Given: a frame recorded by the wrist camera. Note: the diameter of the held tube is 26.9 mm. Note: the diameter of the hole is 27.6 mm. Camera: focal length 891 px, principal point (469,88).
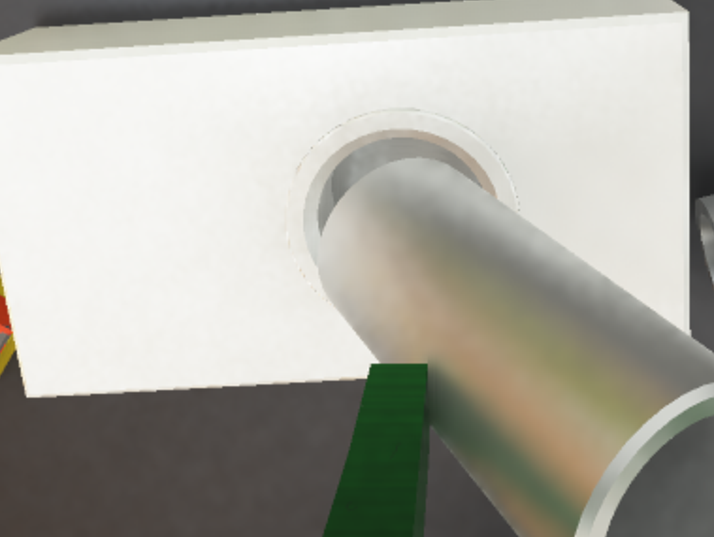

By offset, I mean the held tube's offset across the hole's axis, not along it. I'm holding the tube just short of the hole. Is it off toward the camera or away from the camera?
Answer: It's off toward the camera.
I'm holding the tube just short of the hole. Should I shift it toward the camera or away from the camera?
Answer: I should shift it away from the camera.
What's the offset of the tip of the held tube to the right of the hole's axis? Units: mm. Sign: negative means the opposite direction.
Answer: 1
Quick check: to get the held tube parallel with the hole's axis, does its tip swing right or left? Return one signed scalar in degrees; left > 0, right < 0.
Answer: -31
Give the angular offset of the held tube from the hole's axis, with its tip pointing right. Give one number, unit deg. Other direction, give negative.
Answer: -31
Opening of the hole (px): (402,224)
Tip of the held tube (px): (402,242)
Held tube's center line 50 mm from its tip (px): (617,444)
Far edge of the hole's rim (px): (388,301)
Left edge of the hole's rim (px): (316,209)
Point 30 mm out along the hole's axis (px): (385,317)
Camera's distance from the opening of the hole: 14.4 cm
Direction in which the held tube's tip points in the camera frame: [-0.51, -0.28, 0.82]
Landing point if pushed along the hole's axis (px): (406,220)
